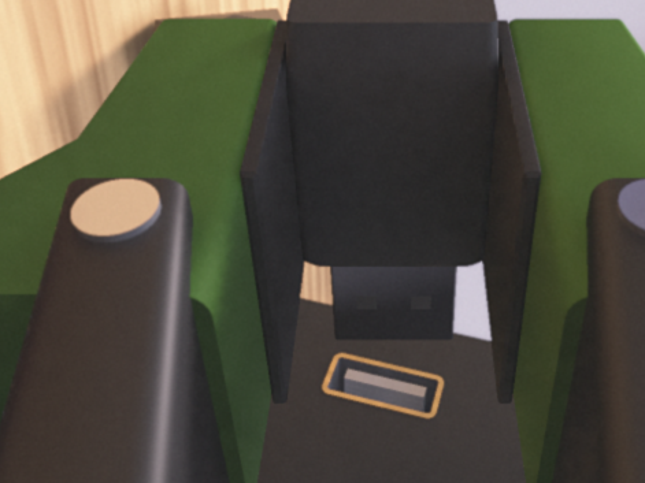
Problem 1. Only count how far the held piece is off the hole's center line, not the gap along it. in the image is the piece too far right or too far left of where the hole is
too far right
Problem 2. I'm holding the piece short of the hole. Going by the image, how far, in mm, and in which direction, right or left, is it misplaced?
1 mm, right
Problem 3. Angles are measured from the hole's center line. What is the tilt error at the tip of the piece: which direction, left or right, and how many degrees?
Right, 2°
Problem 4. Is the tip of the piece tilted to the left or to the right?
The tip is tilted to the right.
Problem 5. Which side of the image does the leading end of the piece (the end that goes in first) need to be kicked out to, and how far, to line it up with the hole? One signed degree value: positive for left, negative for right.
2°
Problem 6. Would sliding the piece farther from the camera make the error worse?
No
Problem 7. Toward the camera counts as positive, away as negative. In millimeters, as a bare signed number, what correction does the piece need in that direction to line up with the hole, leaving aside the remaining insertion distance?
-3
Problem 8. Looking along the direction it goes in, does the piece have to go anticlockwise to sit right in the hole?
No
